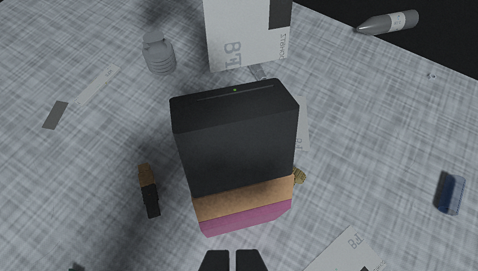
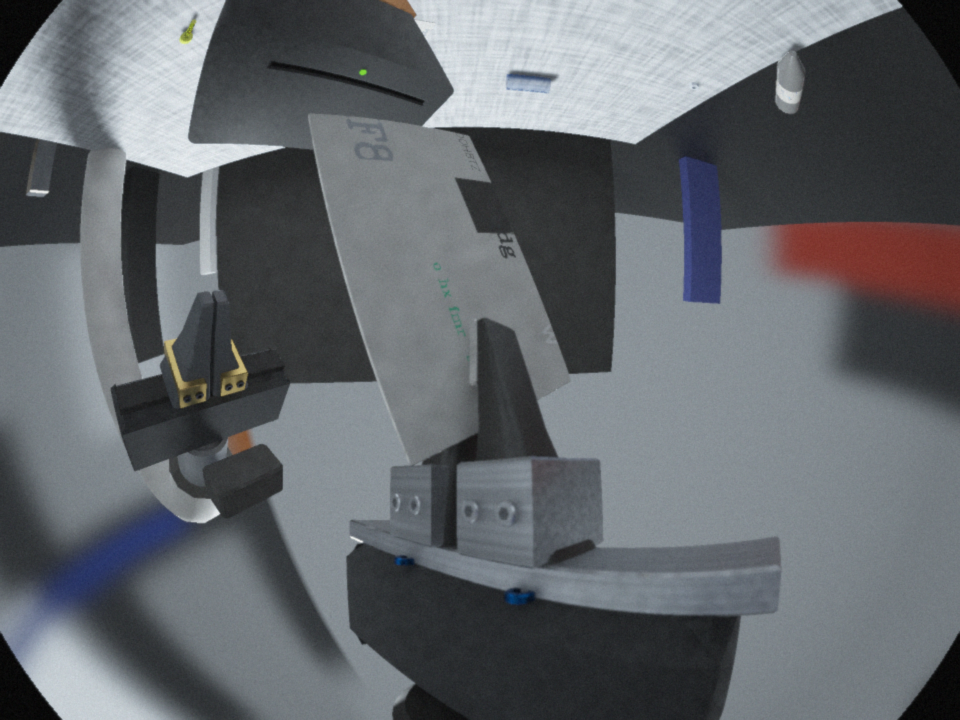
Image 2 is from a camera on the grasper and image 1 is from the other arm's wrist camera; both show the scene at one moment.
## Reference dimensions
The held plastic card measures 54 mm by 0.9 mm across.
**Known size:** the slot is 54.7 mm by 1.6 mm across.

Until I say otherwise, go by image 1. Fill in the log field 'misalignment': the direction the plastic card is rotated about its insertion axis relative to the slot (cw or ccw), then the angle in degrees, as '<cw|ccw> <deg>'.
ccw 6
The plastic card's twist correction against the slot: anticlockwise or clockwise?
The twist correction is clockwise.
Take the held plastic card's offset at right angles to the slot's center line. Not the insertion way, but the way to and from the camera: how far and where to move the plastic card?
3.3 mm closer to the camera
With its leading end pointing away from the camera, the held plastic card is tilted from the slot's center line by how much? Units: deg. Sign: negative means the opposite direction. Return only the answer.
0
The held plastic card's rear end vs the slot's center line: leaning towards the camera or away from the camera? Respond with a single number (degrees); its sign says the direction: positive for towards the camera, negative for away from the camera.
0
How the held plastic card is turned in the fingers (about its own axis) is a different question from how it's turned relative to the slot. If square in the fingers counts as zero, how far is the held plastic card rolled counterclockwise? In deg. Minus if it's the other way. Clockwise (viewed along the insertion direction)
6
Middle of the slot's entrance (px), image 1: [236, 93]
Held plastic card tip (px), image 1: [249, 65]
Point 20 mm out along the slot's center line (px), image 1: [234, 66]
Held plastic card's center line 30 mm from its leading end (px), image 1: [249, 16]
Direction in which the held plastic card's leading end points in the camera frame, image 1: [0.04, 0.75, 0.66]
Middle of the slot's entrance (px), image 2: [355, 81]
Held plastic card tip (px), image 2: [398, 122]
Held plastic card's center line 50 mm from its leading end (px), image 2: [454, 271]
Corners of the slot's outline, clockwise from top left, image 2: [274, 62], [424, 101], [421, 104], [272, 67]
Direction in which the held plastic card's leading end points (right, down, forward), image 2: [-0.35, -0.94, 0.02]
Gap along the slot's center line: 18.4 mm
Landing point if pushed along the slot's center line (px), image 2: [386, 88]
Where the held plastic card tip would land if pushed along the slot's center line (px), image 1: [250, 89]
